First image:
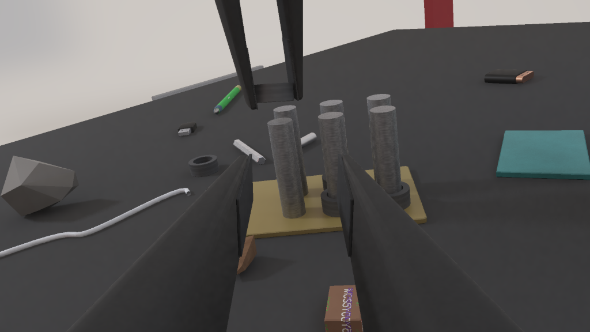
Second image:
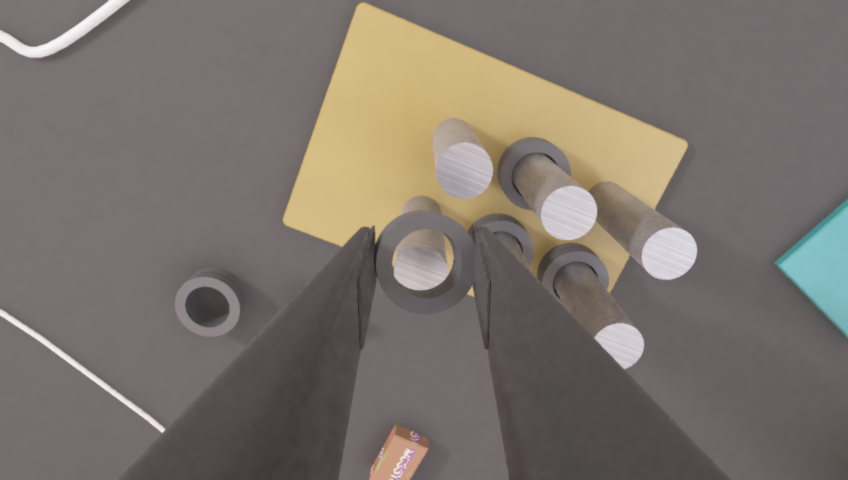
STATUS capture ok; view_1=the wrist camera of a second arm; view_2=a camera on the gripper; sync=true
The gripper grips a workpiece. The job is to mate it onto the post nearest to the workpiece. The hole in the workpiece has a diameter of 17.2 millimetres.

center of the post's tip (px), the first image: [279, 121]
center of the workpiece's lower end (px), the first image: [273, 102]
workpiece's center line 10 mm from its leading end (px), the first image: [272, 85]
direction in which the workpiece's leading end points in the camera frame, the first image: [0.06, 0.99, 0.13]
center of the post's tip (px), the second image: [420, 272]
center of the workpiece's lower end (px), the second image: [421, 257]
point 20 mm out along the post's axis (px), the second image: [420, 300]
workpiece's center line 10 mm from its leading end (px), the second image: [426, 263]
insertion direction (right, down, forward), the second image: [0.00, -0.30, 0.95]
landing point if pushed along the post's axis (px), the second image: [421, 245]
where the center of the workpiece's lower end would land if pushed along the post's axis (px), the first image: [276, 118]

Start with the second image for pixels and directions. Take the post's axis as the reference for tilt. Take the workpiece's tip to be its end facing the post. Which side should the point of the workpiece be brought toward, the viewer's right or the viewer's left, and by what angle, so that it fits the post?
The viewer's right, 8°

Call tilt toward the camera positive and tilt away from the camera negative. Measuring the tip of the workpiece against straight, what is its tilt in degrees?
-11°

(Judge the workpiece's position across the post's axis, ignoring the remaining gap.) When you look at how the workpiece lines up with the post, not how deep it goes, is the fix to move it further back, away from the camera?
Yes

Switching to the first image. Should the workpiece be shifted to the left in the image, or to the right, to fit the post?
It should be shifted to the right.

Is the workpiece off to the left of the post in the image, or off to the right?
It's off to the left.
